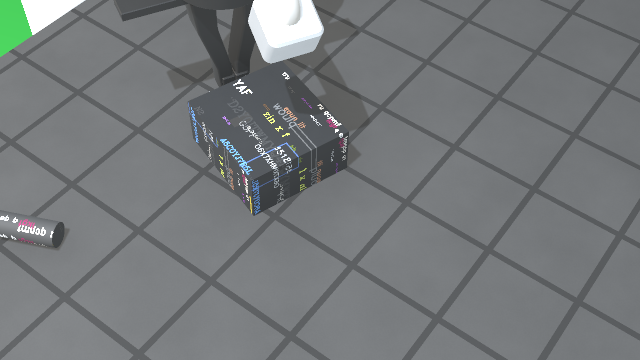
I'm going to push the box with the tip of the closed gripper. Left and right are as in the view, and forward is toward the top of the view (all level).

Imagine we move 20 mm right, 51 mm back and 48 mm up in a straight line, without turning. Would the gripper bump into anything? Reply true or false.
true
